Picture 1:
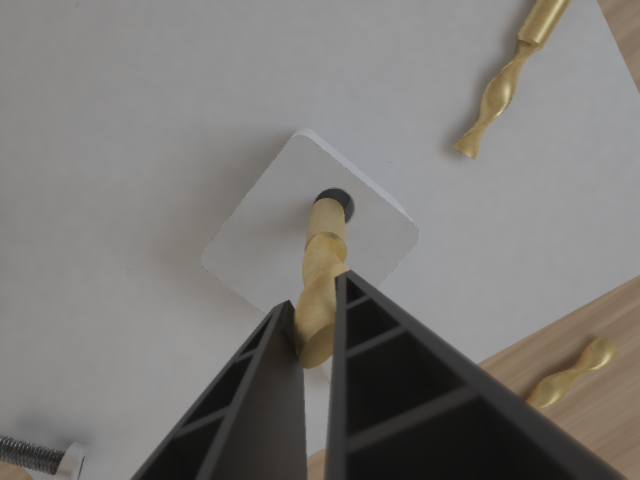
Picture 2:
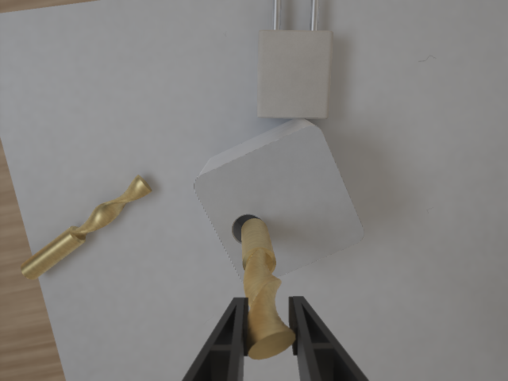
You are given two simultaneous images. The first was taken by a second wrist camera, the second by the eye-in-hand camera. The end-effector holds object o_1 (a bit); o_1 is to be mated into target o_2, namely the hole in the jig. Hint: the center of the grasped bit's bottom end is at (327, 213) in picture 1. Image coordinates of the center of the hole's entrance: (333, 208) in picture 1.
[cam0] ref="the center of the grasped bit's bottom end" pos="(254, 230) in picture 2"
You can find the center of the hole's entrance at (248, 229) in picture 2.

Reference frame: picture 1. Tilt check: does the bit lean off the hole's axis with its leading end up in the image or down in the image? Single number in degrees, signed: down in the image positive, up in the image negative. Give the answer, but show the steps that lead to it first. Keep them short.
Leading end at (327, 213)
50 mm back along its center line: (325, 264)
If it were straight, that would be at (329, 253)
The difference has a component of 11.6 px down in the image
At about 3.61 px/mm, that's 11.6 / 3.61 = 3.2 mm
Its rear end leans asin(3.2 / 50) = 4° that way, so its leading end points up in the image
Answer: -4
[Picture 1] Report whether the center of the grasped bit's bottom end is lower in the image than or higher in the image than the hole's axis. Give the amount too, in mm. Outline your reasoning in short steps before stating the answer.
Leading end at (327, 213), hole at (333, 208)
Gap along the axis ≈ 1.8 mm
Pushed straight in, it lands at (327, 212)
Its miss has a component of 4.3 px down in the image
Scale that way ≈ 2.71 px/mm
Offset = 4.3 / 2.71 = 1.6 mm
Answer: Lower, 1.6 mm
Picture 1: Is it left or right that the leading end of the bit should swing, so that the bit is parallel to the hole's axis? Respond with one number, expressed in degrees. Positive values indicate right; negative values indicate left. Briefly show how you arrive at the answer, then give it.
Leading end at (327, 213)
50 mm back along its center line: (325, 264)
If it were straight, that would be at (329, 253)
The difference has a component of 4.7 px left
At about 3.78 px/mm, that's 4.7 / 3.78 = 1.2 mm
Its rear end leans asin(1.2 / 50) = 1° that way, so its leading end points right
Answer: -1
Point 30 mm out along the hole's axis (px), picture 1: (336, 228)
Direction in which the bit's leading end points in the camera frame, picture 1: [0.02, -0.32, 0.95]
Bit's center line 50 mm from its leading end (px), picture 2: (261, 274)
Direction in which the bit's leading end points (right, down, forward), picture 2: [-0.04, -0.20, 0.98]
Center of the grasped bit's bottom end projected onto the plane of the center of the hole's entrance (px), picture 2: (254, 229)
